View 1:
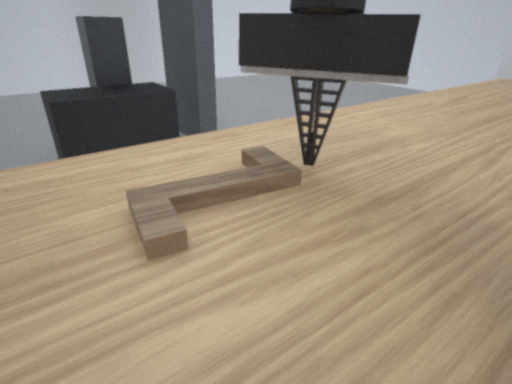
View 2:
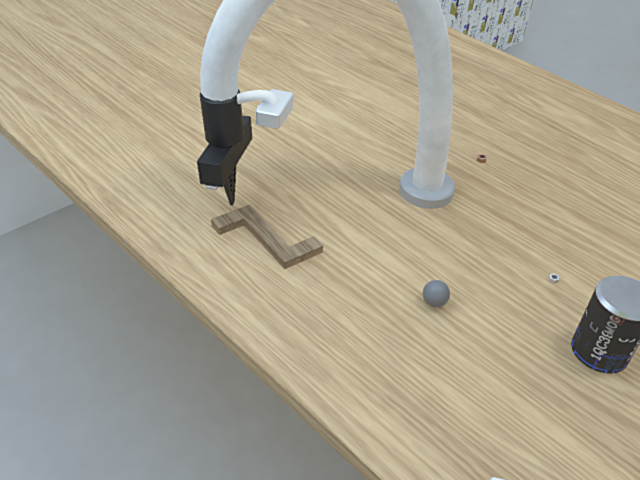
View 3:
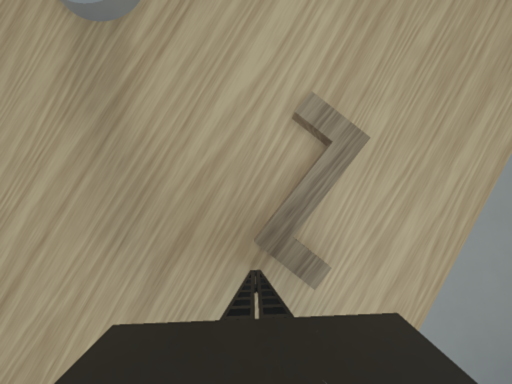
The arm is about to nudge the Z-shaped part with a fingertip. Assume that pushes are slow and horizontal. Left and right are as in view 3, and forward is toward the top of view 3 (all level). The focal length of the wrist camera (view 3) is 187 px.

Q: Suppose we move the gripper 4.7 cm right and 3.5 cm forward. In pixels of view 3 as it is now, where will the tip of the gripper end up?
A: (307, 233)

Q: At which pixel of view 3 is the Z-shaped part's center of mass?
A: (310, 189)

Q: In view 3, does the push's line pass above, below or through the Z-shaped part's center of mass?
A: Below it

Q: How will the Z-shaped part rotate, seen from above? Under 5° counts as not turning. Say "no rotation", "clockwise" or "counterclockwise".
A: counterclockwise

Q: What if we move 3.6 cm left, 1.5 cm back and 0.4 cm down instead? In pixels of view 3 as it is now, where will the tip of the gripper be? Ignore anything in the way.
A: (215, 287)
